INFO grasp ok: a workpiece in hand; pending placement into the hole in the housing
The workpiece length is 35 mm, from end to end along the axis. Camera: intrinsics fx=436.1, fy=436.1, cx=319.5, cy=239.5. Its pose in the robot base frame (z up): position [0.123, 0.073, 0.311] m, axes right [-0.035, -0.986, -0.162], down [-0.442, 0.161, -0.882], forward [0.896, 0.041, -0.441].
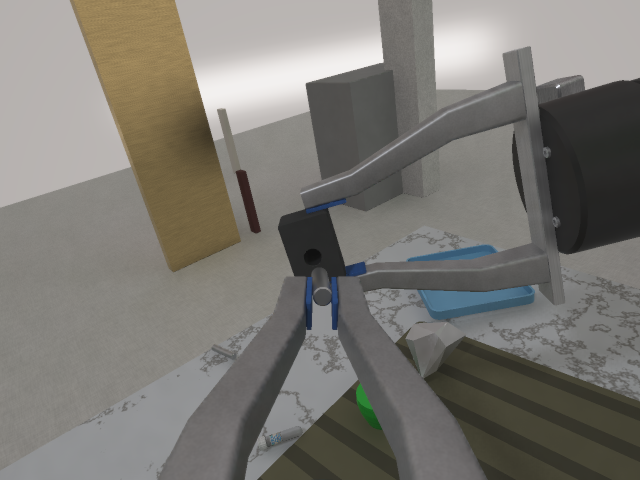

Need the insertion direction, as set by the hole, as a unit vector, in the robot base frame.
[0.99, 0.00, -0.14]
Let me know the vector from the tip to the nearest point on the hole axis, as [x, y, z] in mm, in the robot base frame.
[0.1, 2.9, 0.7]
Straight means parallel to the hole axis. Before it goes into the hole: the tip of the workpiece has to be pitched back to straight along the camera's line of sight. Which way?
Toward the lens
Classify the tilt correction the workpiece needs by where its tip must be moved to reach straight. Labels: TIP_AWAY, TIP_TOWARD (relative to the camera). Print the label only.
TIP_TOWARD
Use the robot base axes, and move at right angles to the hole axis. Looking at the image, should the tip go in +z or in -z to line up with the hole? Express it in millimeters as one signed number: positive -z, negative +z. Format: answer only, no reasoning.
-0.7
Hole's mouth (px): (312, 257)
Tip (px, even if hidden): (319, 275)
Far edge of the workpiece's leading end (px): (319, 281)
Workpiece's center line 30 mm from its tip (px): (322, 293)
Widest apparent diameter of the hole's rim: 18 px
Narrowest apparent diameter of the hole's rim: 17 px
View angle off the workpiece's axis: 14°
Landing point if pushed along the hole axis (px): (318, 257)
